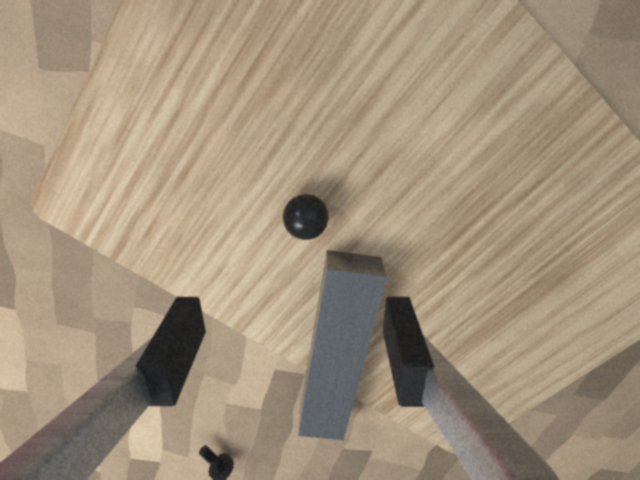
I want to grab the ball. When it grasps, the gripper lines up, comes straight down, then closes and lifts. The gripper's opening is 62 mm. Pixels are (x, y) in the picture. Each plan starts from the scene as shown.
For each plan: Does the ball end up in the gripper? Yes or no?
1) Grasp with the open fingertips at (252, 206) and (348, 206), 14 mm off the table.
Yes
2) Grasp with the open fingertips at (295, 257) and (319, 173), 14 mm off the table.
Yes
